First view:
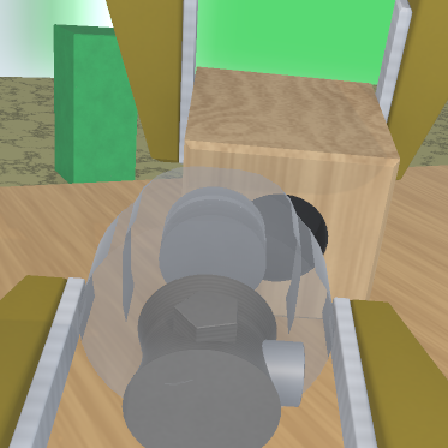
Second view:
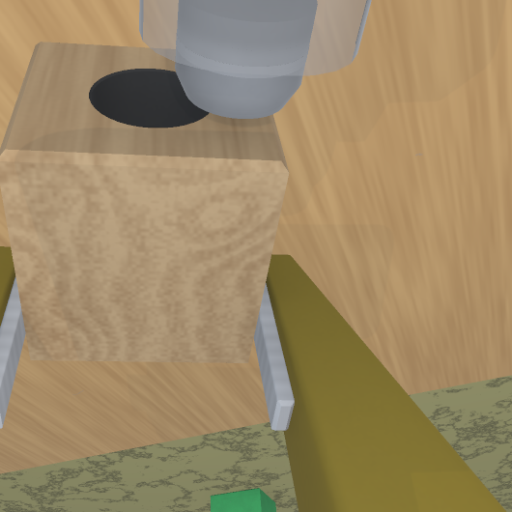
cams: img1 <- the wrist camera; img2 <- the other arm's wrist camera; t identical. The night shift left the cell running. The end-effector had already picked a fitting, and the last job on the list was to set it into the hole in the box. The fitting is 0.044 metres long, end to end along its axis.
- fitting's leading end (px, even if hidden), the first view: x=215, y=223
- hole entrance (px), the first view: x=278, y=239
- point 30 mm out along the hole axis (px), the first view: x=285, y=351
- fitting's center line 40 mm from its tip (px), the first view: x=203, y=388
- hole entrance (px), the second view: x=152, y=96
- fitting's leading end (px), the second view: x=235, y=93
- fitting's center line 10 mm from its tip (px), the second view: x=246, y=12
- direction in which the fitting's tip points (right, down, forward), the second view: [-0.08, 0.71, 0.70]
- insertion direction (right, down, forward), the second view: [-0.08, 0.71, 0.70]
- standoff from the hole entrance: 2.6 mm
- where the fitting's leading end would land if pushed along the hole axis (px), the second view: x=233, y=112
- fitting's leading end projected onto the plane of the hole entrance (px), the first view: x=216, y=215

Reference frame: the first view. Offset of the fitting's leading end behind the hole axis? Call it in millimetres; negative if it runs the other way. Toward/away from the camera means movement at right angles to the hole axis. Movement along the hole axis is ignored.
-4.3

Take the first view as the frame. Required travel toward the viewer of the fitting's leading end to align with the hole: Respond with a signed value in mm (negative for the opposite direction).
-4.3

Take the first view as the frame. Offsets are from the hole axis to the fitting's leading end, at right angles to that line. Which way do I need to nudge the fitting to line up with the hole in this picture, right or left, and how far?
Right, 10.2 mm

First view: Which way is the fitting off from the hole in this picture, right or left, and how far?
Left, 10.2 mm
